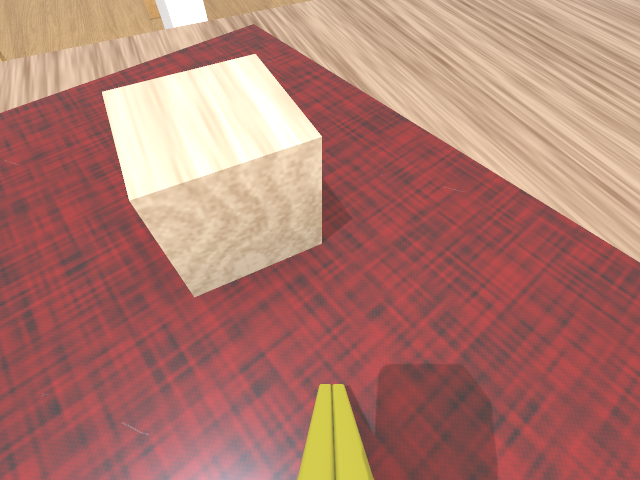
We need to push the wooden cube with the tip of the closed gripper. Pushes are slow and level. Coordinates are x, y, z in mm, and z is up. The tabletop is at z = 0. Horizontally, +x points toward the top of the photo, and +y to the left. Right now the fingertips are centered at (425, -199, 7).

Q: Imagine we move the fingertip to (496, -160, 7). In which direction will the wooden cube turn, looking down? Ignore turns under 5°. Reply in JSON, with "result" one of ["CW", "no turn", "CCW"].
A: {"result": "no turn"}

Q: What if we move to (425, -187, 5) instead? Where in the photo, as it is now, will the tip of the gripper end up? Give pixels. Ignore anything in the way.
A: (295, 395)
